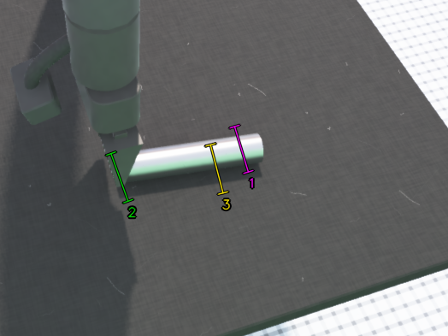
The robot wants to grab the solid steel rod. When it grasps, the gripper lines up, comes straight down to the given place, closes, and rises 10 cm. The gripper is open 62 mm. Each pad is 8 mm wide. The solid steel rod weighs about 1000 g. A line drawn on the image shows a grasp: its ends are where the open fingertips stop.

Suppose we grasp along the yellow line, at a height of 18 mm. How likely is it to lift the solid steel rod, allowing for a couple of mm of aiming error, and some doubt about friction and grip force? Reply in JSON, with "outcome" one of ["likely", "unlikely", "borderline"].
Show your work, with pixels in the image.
Open fingertips: (210, 144) and (223, 193)
Way in: a finger hits the solid steel rod at (214, 139).
Answer: {"outcome": "unlikely"}
